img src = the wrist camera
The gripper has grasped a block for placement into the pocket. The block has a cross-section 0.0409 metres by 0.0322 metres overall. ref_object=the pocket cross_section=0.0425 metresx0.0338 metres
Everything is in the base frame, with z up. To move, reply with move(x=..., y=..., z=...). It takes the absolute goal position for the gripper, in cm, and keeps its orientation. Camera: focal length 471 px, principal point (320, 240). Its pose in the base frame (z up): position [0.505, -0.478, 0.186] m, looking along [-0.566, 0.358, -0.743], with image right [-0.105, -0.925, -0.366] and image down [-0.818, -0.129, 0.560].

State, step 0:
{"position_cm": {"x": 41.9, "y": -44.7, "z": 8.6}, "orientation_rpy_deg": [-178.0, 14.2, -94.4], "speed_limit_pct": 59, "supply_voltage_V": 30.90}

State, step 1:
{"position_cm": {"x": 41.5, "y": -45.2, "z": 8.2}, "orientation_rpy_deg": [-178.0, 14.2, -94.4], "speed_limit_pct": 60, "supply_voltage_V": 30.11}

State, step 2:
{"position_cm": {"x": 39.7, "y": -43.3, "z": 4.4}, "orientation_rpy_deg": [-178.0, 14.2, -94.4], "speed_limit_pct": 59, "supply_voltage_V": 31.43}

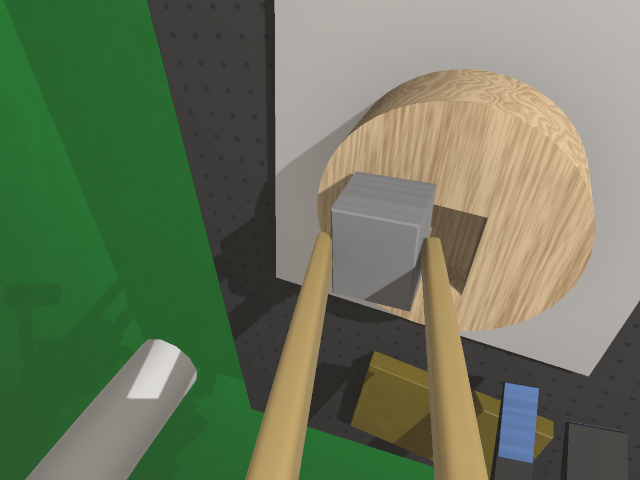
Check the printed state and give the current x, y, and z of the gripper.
{"x": 39.7, "y": -43.3, "z": 4.4}
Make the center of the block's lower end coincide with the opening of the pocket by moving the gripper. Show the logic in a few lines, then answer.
Now at {"x": 39.7, "y": -43.3, "z": 4.4}
Move by {"x": -1.3, "y": -1.7, "z": -0.2}
x: 39.7 - 1.3 = 38.4
y: -43.3 - 1.7 = -45.0
z: 4.4 - 0.2 = 4.2
Answer: move(x=38.4, y=-45.0, z=4.2)
